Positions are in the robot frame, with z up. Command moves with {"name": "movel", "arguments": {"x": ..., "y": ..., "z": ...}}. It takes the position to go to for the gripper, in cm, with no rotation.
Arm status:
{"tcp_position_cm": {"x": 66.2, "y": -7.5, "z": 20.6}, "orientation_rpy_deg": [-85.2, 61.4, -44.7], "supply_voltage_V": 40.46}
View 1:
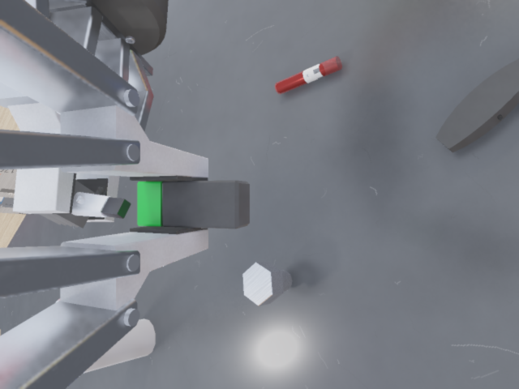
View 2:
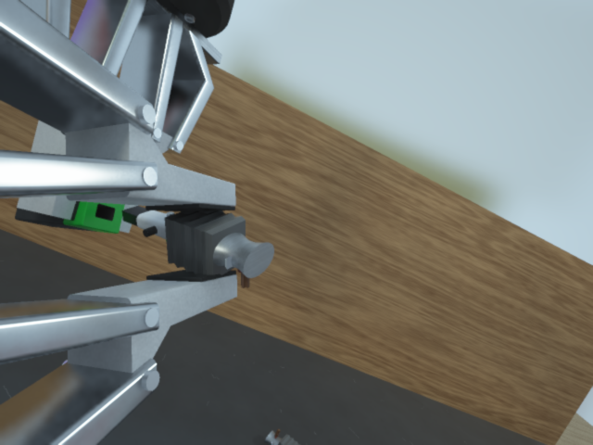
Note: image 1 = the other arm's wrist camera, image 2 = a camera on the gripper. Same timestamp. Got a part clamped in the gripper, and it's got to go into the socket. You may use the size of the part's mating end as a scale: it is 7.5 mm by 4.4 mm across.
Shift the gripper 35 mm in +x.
{"name": "movel", "arguments": {"x": 69.7, "y": -7.5, "z": 20.6}}

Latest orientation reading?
[-85.2, 61.4, -44.7]
